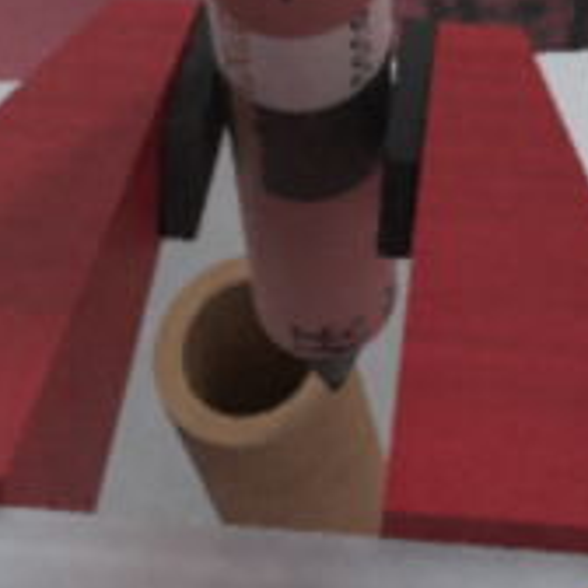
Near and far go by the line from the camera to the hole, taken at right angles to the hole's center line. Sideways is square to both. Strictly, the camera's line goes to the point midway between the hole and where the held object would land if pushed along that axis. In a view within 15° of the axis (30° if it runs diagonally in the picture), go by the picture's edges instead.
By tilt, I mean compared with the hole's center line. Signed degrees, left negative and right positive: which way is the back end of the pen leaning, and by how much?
+5°

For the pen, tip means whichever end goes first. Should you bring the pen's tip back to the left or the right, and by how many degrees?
The right, 5°

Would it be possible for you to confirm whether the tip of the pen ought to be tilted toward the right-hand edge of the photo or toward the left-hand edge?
It ought to be tilted toward the right-hand edge.

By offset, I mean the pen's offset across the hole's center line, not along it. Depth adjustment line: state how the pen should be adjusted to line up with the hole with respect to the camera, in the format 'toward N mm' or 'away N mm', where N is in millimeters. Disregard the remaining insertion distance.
away 6.1 mm

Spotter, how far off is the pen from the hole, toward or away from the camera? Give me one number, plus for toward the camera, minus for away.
+6.1 mm

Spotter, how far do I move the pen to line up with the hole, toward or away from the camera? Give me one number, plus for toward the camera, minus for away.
-6.1 mm

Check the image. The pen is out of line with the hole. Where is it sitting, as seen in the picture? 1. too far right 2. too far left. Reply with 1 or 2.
1

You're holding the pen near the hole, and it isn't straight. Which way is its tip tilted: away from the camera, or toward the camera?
away

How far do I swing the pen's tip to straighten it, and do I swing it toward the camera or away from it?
3°, toward the camera

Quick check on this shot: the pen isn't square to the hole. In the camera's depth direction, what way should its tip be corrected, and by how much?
Toward the camera, 3°
